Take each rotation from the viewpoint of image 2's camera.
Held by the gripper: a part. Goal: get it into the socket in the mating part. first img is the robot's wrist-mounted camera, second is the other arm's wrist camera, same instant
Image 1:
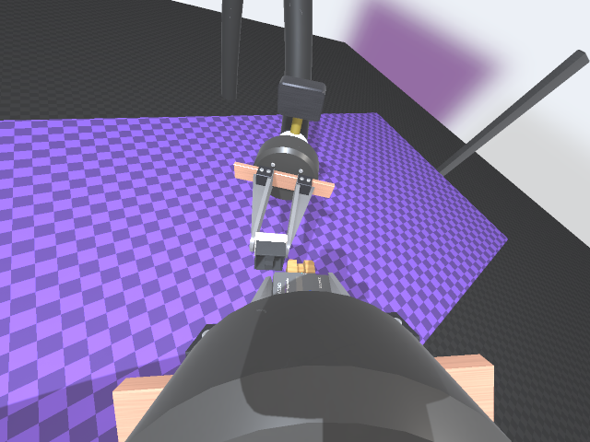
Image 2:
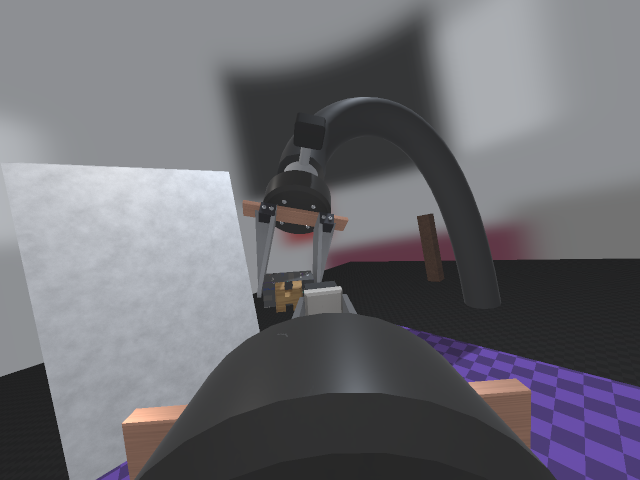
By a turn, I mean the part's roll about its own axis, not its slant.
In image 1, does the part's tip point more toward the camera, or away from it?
Away
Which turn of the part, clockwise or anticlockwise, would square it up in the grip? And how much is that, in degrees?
11° clockwise
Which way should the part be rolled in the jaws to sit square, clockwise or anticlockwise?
Clockwise
